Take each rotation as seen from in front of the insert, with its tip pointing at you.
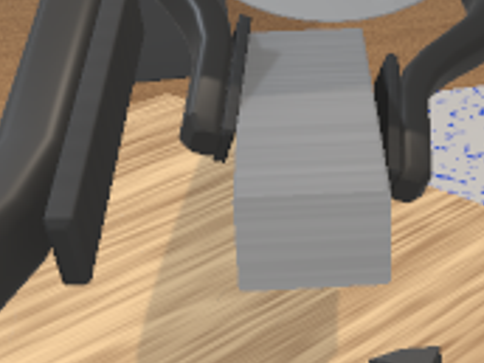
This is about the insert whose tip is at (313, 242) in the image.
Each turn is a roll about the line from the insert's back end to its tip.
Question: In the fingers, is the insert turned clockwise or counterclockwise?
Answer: counterclockwise
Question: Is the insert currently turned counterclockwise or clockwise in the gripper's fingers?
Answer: counterclockwise
